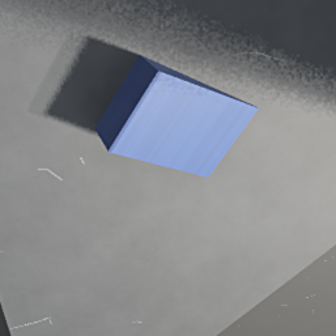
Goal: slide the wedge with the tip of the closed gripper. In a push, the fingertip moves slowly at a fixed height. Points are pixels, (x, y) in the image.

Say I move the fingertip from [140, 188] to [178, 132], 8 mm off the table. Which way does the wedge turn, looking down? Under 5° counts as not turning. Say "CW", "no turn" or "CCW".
CCW
